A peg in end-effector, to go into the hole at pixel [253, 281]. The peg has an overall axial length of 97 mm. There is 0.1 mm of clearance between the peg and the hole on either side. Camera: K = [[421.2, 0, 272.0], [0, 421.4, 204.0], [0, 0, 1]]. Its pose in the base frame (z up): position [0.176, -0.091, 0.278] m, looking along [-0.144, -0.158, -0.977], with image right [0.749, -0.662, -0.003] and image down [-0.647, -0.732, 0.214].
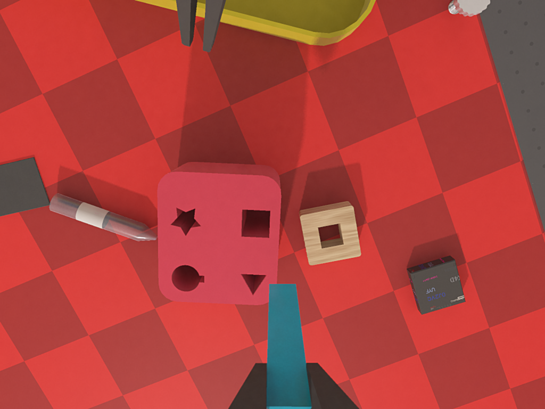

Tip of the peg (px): (282, 291)
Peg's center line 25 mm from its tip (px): (283, 312)
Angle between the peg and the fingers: 11°
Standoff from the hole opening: 2.14 cm
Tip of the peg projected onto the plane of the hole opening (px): (281, 275)

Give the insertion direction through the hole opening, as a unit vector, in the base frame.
[0.00, 0.00, -1.00]

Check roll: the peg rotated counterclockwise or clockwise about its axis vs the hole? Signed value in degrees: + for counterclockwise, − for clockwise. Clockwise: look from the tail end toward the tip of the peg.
3

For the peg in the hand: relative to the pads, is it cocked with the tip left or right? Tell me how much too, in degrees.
Right, 1°

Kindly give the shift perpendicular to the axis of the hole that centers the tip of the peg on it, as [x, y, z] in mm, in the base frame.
[-14.6, 8.3, 0.0]

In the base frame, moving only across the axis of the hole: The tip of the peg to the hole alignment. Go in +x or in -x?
-x

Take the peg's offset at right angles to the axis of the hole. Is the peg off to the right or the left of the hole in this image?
The right

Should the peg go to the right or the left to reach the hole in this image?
The left

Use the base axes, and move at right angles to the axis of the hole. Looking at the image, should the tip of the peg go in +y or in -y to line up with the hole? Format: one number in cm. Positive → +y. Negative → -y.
0.83

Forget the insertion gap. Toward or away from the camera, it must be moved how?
Away from the camera

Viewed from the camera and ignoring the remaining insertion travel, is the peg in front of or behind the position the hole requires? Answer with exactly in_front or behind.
in_front

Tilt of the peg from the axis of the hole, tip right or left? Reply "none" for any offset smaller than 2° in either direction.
none
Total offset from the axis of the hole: 1.68 cm
